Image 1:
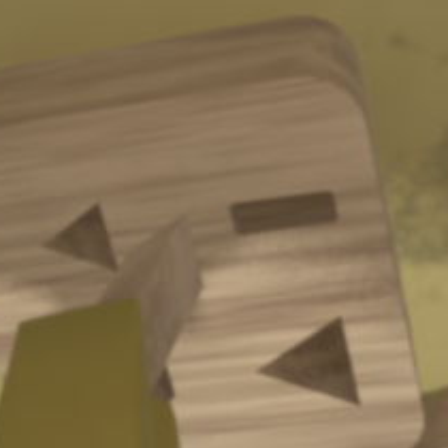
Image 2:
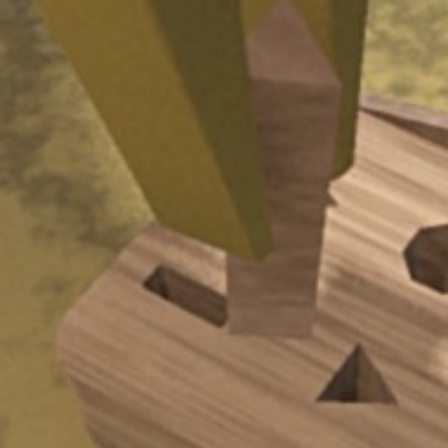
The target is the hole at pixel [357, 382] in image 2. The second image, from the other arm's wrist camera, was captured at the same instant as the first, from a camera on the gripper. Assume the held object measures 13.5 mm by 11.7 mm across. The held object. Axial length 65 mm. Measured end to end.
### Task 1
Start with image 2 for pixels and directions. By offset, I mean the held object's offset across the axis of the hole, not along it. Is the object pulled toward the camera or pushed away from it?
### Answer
pushed

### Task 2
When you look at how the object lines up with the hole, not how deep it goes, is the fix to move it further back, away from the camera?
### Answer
No

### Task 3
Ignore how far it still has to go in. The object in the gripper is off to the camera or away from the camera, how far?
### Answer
Away from the camera, 8.6 mm.

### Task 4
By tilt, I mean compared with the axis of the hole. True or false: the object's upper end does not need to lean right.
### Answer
true

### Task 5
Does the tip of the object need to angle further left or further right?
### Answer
Further right

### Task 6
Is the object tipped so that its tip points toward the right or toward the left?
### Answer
Its tip points toward the left.

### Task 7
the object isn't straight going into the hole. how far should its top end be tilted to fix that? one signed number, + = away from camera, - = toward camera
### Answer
+10.8°

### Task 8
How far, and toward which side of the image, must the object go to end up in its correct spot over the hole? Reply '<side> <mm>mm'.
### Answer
right 14.0mm
